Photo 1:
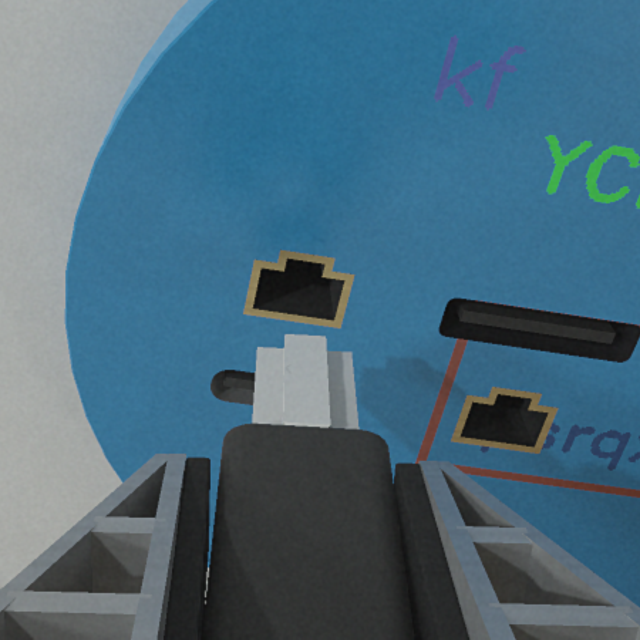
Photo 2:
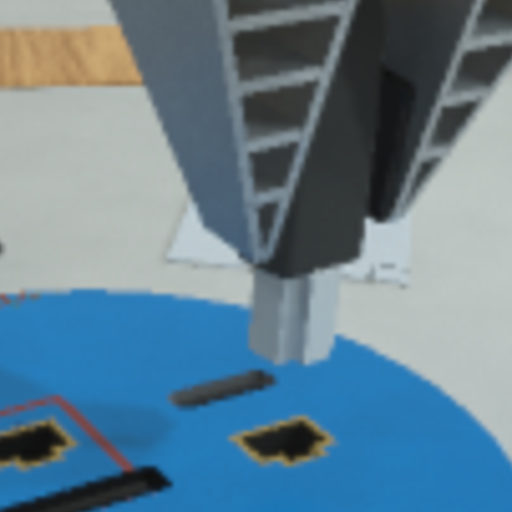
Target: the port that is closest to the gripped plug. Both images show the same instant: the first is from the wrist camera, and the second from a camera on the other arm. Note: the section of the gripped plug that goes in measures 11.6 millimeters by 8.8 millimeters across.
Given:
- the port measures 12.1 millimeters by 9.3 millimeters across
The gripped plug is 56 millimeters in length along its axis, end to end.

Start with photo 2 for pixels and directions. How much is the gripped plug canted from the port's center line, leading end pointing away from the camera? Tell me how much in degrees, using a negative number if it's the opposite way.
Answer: -2
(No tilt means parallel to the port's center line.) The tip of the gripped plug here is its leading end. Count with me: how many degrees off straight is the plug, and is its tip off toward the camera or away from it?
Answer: 2 degrees, toward the camera.
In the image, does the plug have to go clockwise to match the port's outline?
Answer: Yes.
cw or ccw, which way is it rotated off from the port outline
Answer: ccw
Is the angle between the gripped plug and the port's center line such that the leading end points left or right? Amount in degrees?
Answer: left, 1 degree
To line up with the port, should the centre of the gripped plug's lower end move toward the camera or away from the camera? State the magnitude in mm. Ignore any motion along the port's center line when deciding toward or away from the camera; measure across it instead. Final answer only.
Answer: 0 mm
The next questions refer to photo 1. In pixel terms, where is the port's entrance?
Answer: (298, 294)
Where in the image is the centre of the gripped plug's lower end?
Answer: (302, 369)
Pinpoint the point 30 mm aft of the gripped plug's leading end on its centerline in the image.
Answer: (305, 593)
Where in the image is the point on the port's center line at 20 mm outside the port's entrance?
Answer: (305, 392)
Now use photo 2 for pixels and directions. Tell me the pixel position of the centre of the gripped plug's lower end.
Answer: (291, 348)
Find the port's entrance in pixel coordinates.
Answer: (283, 439)
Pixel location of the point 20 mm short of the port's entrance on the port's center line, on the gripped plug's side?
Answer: (291, 325)
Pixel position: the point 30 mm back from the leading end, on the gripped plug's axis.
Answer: (308, 160)
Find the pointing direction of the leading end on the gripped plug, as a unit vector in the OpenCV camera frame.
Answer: [-0.07, 0.82, 0.56]
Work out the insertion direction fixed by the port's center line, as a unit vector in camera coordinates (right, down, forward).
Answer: [-0.05, 0.81, 0.59]
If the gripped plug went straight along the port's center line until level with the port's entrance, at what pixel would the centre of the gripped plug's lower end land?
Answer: (284, 439)
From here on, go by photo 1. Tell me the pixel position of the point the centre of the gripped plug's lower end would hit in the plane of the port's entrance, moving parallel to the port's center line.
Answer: (297, 293)
